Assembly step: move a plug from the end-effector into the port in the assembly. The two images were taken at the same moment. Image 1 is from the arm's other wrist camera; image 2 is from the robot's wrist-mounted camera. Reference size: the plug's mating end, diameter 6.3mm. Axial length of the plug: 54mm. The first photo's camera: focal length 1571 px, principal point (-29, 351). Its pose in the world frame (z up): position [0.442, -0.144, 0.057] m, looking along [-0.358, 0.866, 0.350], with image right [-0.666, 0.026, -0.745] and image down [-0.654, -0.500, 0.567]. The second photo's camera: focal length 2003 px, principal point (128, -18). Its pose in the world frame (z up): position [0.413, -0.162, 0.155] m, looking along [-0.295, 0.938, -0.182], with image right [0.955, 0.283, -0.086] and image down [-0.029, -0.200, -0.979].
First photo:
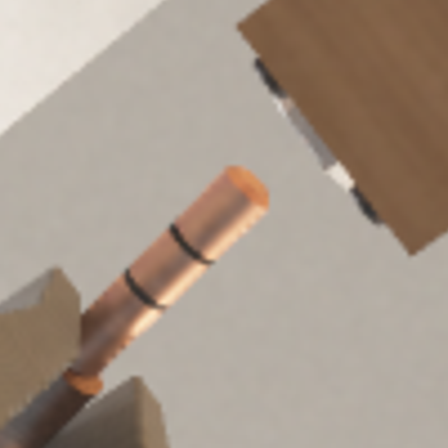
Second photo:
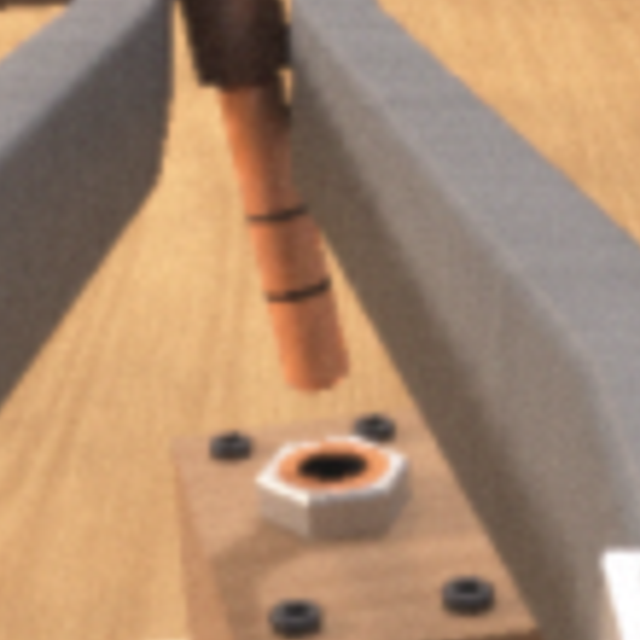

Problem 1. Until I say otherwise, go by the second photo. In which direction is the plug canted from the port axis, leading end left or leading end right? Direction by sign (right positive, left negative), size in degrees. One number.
9
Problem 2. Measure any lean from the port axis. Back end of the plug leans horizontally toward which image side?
Left
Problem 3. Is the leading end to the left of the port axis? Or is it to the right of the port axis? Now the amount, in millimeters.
Left, 0.6 mm
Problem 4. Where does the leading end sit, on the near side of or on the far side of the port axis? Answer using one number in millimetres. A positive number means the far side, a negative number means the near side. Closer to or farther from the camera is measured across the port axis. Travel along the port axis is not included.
1.9
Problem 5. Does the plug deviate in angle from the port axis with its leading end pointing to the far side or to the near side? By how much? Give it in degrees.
Near side, 4°
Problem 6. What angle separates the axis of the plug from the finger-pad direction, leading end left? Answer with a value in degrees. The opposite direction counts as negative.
-13
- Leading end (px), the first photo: (254, 181)
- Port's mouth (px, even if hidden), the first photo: (308, 138)
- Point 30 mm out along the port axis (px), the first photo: (86, 304)
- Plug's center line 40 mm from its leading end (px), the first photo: (16, 417)
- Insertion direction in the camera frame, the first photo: [0.75, -0.57, -0.35]
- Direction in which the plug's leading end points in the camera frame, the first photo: [0.62, -0.65, -0.43]
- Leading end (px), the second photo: (320, 383)
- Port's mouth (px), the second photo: (333, 466)
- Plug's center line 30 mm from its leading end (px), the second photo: (247, 73)
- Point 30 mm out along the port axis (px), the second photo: (310, 155)
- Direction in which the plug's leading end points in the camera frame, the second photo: [0.23, 0.97, 0.10]
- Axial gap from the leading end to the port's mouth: 7.4 mm
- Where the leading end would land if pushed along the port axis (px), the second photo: (325, 458)
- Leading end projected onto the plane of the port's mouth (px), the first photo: (311, 138)
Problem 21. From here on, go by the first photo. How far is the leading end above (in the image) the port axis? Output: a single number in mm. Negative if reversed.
-0.2
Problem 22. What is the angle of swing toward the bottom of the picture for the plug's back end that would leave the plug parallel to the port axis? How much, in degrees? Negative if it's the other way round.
-8
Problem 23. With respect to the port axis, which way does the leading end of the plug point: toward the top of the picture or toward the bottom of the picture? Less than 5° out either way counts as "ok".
Up
